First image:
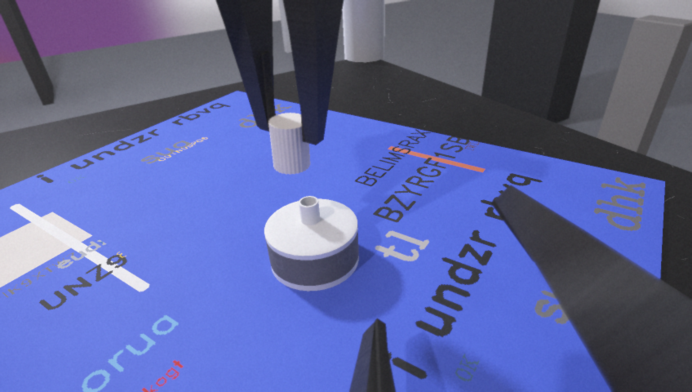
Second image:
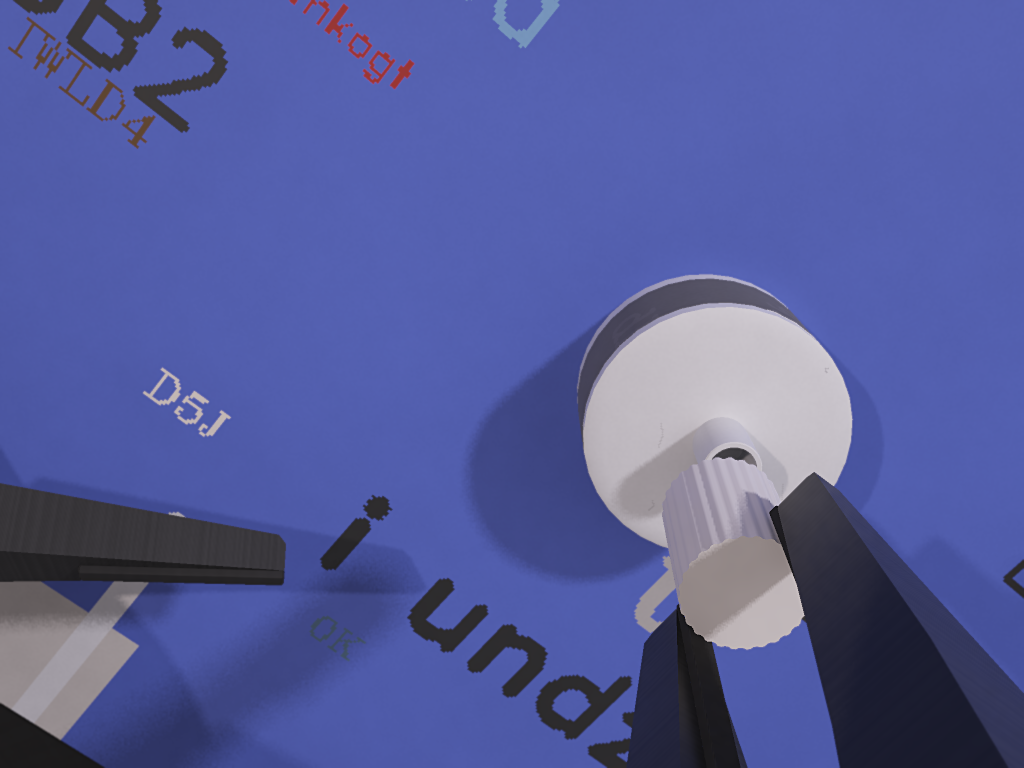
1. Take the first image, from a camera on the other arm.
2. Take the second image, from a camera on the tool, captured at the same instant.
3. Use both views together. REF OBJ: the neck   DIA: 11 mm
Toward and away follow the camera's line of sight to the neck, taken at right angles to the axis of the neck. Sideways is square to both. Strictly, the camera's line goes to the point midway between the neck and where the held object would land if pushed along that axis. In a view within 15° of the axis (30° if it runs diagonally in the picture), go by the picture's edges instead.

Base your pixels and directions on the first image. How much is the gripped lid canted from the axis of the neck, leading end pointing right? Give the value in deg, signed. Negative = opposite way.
-2

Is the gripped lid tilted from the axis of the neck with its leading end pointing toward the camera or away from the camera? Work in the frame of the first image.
away

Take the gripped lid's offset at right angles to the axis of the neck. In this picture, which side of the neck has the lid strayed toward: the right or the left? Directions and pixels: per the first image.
It has strayed toward the left.

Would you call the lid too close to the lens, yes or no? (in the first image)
Yes

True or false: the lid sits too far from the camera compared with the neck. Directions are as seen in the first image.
False
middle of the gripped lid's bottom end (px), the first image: (292,164)
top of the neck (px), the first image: (308,201)
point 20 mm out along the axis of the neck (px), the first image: (304,169)
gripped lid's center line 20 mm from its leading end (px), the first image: (288,127)
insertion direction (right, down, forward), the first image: [0.04, 0.83, 0.55]
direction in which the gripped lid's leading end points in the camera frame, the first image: [0.00, 0.82, 0.57]
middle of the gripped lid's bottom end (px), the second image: (720,509)
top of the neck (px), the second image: (732,469)
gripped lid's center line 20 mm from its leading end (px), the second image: (741,579)
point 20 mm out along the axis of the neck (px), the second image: (755,520)
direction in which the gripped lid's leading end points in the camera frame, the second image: [0.04, -0.38, 0.92]
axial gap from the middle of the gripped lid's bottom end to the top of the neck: 27.7 mm
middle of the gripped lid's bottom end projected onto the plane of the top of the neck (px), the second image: (693,440)
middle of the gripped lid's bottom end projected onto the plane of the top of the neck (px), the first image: (298,210)

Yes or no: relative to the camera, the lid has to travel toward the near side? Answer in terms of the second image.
No

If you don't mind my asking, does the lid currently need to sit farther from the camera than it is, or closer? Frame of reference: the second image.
farther

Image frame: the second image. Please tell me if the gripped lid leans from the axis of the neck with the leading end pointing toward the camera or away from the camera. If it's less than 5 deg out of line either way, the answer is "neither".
neither
